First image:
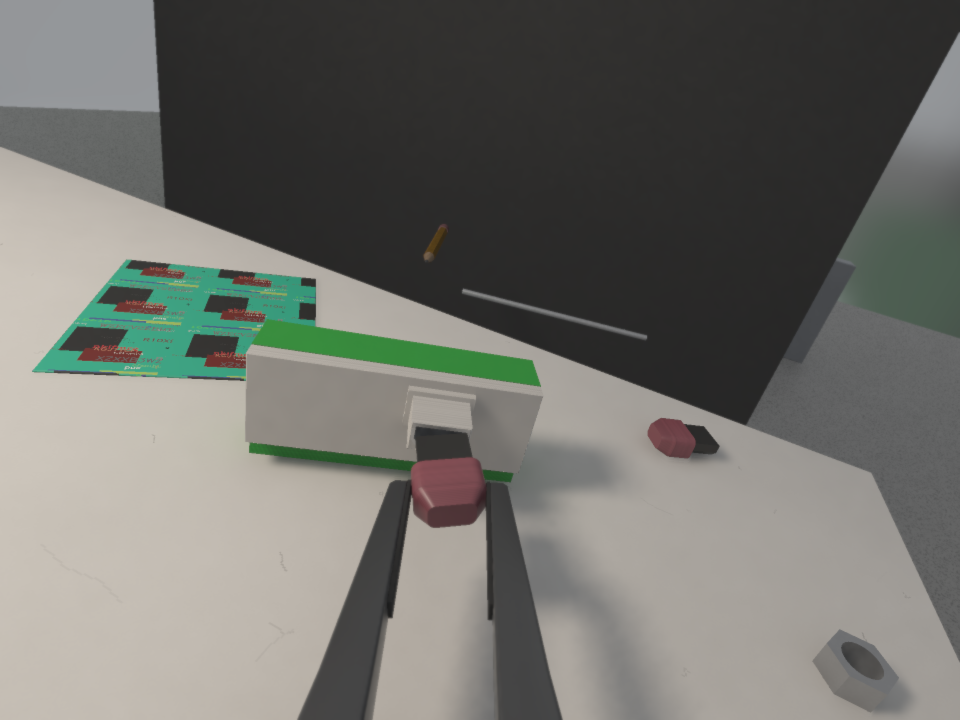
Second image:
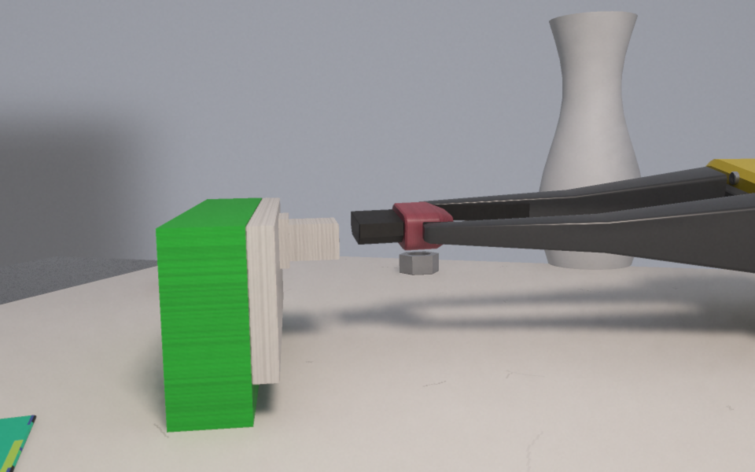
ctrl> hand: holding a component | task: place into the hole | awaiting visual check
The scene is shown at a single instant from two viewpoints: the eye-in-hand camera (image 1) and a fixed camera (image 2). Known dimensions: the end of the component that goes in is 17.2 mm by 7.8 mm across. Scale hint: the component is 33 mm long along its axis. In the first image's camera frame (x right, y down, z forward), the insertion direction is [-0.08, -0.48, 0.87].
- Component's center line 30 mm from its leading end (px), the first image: (451, 508)
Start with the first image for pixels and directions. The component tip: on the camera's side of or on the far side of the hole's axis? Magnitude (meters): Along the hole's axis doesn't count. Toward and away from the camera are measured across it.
Camera's side, 0.0028 m
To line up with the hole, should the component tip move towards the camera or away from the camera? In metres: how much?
Away, 0.0028 m
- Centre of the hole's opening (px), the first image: (439, 439)
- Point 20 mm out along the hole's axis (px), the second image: (395, 235)
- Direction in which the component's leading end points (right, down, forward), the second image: [-0.98, 0.05, -0.19]
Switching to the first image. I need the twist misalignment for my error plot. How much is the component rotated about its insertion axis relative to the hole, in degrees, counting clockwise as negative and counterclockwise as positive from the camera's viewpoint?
10°
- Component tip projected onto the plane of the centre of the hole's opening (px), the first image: (441, 432)
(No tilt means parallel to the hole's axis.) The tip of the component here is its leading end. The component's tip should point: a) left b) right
b
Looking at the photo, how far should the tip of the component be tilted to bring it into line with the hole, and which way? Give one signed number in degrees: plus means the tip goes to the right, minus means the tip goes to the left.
5°
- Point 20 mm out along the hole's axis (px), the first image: (440, 478)
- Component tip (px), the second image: (354, 228)
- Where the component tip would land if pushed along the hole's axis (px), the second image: (336, 229)
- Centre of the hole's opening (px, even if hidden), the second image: (337, 237)
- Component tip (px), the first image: (441, 443)
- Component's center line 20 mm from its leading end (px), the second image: (411, 225)
